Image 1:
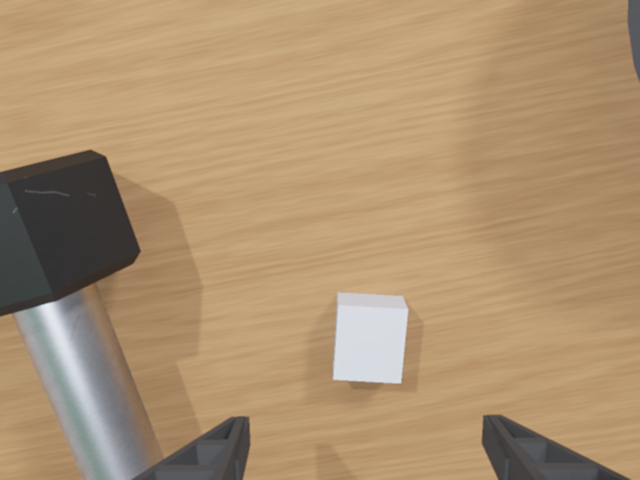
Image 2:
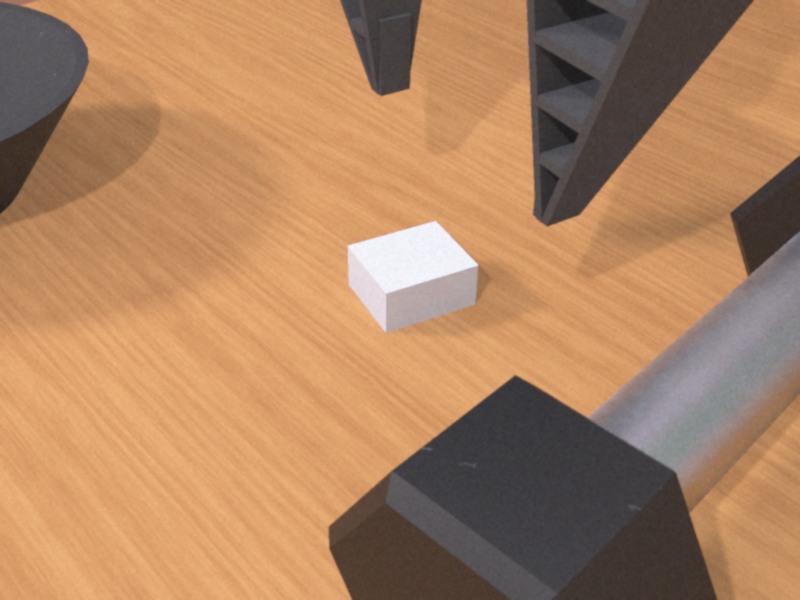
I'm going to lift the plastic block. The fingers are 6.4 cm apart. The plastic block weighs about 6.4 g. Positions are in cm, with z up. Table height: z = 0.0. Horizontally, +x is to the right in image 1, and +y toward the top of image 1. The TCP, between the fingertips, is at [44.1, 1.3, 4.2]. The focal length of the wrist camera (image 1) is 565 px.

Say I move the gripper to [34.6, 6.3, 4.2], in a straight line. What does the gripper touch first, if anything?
The dumbbell

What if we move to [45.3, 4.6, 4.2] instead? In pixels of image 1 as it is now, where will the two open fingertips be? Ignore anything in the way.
[292, 320] and [536, 317]
